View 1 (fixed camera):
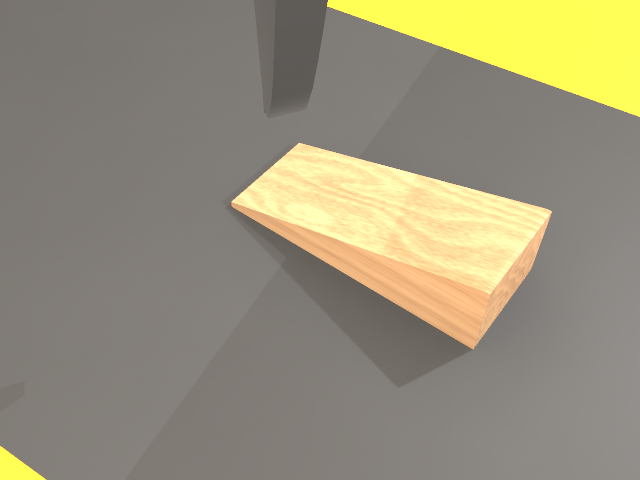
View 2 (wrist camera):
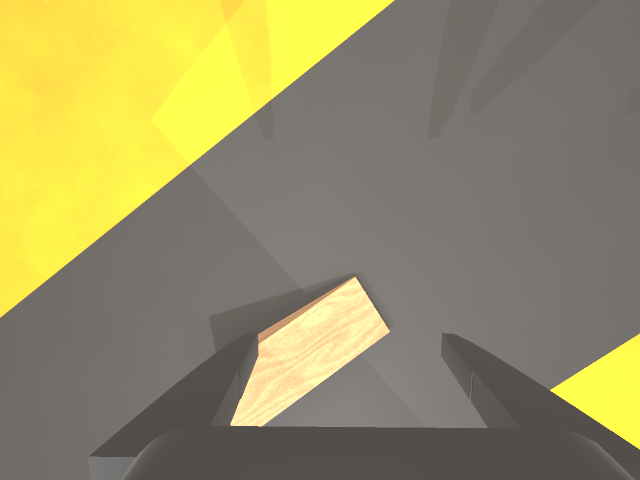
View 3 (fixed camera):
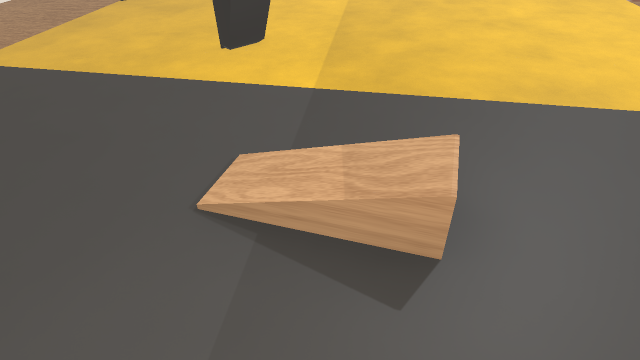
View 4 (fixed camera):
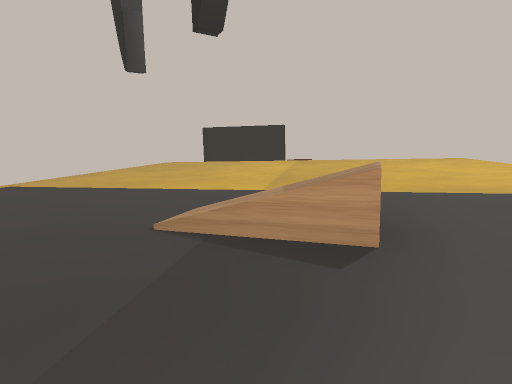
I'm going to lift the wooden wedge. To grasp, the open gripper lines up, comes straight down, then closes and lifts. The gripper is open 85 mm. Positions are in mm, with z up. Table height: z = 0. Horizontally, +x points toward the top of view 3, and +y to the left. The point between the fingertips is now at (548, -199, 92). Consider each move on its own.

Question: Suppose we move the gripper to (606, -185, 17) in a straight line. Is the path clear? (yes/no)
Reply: yes

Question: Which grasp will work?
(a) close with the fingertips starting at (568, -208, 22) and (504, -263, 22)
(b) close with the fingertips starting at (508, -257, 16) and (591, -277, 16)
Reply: (b)

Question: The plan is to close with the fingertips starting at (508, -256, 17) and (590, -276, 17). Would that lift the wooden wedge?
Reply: Yes.

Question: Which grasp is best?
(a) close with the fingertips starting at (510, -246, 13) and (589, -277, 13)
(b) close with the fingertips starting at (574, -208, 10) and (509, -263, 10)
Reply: (a)

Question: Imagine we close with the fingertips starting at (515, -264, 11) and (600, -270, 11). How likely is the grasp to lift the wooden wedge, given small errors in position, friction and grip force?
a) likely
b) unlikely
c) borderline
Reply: a

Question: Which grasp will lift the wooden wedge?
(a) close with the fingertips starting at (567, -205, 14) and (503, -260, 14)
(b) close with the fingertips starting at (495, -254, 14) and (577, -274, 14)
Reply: (b)

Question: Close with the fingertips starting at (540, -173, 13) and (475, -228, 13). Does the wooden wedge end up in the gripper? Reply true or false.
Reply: false

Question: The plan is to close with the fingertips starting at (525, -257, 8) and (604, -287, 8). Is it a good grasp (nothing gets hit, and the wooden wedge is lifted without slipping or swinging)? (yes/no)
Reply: yes
